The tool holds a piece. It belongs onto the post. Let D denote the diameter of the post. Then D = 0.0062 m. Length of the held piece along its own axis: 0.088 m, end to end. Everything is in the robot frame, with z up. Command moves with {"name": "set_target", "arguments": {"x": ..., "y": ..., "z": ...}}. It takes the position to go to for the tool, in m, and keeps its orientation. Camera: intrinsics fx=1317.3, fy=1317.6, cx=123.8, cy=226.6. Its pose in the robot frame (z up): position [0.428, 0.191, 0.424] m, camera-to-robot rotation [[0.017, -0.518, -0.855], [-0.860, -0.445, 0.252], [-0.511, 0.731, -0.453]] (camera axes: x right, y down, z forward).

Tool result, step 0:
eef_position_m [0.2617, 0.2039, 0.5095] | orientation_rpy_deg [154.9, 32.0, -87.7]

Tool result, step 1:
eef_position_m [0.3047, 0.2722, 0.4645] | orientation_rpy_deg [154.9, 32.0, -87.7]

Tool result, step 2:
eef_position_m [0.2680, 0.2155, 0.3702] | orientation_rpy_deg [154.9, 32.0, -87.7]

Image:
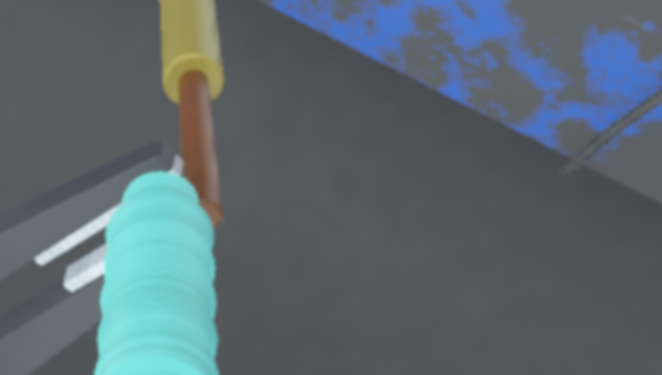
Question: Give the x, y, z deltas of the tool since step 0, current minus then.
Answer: [0.0063, 0.0116, -0.1393]
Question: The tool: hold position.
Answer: {"name": "set_target", "arguments": {"x": 0.2680, "y": 0.2155, "z": 0.3702}}
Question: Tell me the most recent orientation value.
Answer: [154.9, 32.0, -87.7]
